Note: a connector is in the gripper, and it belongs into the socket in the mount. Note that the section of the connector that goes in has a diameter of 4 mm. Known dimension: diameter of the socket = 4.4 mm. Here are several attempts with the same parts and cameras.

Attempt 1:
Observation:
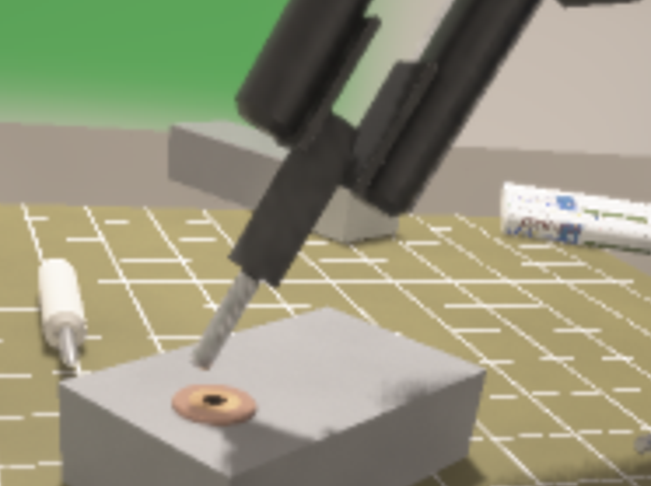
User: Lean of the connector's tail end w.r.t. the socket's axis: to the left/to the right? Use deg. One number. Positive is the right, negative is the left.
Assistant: 27

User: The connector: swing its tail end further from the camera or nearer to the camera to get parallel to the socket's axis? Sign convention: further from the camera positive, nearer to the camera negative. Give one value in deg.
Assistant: -13

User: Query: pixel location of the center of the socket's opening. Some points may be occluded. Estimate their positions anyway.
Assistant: (214, 400)

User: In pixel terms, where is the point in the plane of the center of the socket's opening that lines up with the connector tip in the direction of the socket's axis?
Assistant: (196, 399)

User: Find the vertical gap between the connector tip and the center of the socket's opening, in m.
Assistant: 0.0062

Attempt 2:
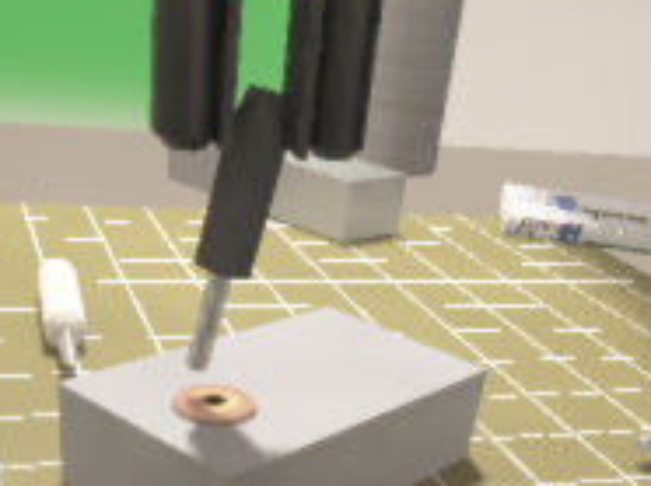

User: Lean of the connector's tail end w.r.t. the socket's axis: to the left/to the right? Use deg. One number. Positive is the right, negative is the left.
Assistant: 11

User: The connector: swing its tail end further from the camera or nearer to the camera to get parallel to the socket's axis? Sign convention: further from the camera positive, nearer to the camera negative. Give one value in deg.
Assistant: -1

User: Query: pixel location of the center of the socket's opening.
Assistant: (214, 400)

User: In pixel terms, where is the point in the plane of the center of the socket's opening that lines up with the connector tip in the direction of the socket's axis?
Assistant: (194, 395)

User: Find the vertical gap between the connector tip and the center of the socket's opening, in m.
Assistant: 0.0050

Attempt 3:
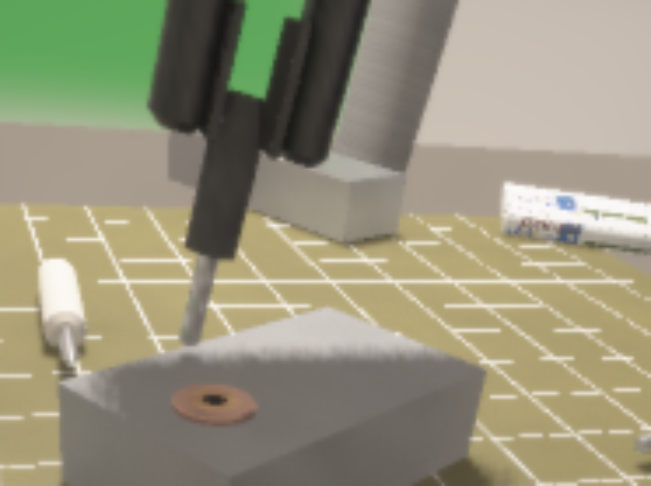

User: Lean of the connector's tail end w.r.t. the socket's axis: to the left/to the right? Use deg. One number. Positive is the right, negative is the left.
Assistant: 10

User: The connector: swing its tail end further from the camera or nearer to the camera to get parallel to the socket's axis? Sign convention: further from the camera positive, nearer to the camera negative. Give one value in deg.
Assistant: -4

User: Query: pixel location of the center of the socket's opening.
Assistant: (214, 400)

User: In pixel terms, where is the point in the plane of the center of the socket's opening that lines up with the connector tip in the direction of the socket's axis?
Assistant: (188, 348)

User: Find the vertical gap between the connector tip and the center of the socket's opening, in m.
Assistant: 0.0009

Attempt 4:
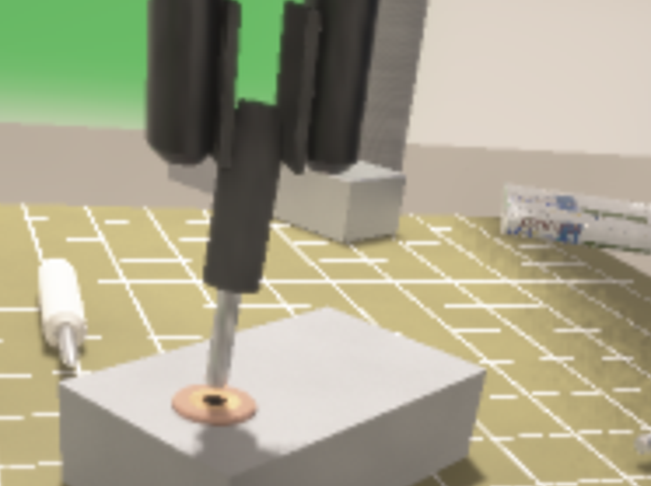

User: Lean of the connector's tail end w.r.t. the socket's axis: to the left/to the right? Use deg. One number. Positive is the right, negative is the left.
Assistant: 5

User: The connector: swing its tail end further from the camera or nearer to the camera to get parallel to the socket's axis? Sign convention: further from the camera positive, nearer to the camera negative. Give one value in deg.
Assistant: -2

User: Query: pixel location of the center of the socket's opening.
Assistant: (214, 400)

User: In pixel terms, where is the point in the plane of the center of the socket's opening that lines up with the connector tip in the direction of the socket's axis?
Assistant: (214, 400)

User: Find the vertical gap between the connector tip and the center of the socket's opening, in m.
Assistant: 0.0027

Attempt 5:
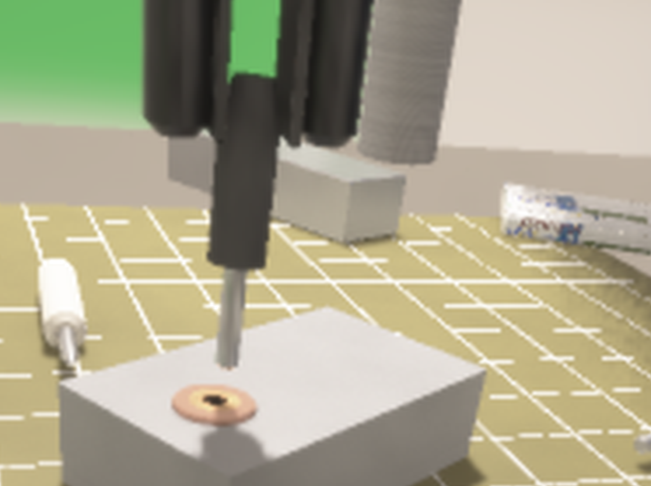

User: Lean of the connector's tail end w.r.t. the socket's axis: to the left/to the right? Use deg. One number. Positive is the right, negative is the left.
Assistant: 1

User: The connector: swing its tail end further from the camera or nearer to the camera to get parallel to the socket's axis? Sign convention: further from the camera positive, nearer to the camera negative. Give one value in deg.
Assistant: -2

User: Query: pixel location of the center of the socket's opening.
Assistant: (214, 400)

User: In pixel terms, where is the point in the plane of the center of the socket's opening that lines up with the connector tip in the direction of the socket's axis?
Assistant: (224, 399)

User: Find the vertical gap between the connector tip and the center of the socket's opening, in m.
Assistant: 0.0062
